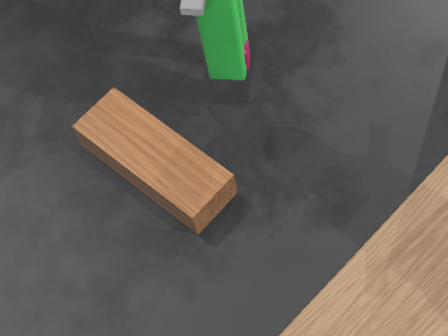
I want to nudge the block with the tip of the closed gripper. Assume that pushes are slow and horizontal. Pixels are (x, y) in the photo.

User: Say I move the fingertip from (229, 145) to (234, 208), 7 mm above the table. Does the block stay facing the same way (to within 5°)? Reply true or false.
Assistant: false
